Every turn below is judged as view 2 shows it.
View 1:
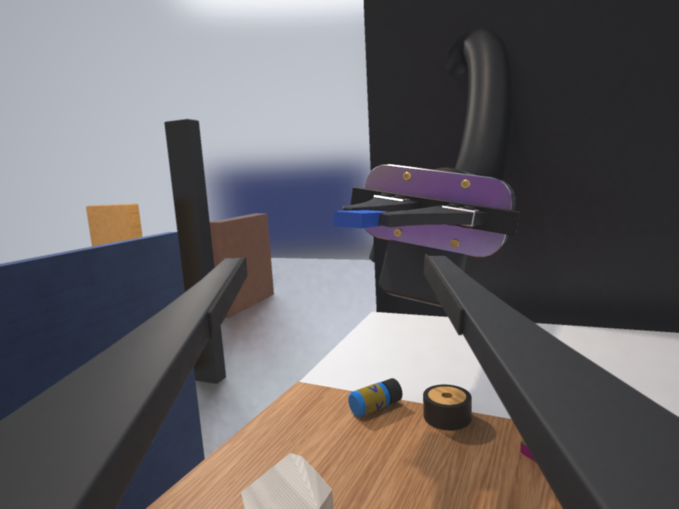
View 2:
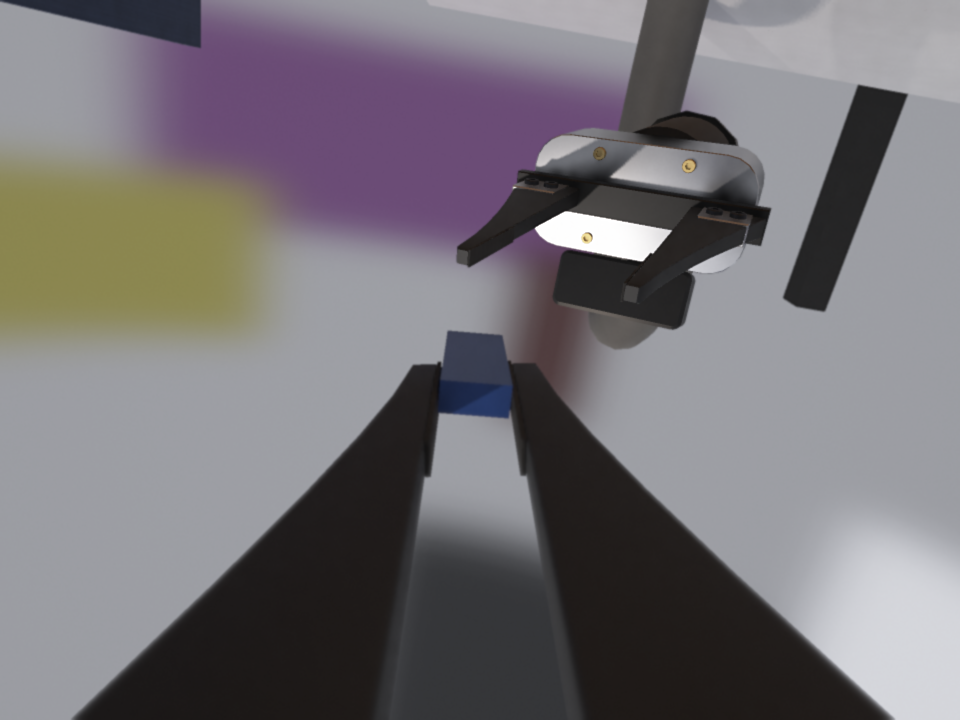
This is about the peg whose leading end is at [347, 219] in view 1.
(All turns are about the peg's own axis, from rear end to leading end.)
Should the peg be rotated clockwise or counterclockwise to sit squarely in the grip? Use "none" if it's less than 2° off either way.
counterclockwise
